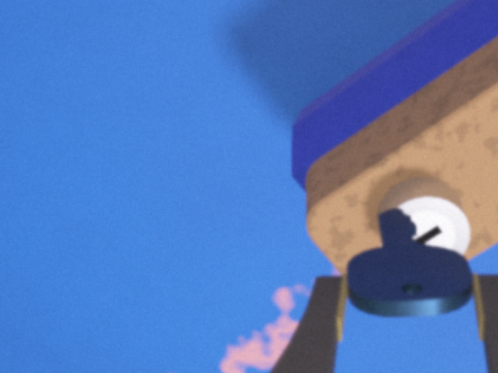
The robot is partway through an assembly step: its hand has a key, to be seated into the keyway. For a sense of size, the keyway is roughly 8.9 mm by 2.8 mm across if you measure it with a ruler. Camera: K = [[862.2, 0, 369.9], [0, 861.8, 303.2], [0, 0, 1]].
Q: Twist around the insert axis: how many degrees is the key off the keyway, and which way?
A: 33°, clockwise
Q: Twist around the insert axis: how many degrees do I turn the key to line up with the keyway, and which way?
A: 33°, counterclockwise
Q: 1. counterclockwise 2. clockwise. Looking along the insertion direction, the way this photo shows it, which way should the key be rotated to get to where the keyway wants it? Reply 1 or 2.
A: 1
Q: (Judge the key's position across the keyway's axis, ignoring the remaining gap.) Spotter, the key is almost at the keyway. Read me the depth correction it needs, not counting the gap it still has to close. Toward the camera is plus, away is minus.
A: -12.3 mm
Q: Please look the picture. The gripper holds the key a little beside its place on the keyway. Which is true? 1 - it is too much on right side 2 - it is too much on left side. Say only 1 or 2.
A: 2
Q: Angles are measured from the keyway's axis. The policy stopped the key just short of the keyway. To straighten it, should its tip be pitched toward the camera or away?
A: Its tip should be pitched toward the camera.
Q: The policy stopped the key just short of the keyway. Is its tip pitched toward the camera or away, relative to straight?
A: Its tip is pitched away from the camera.
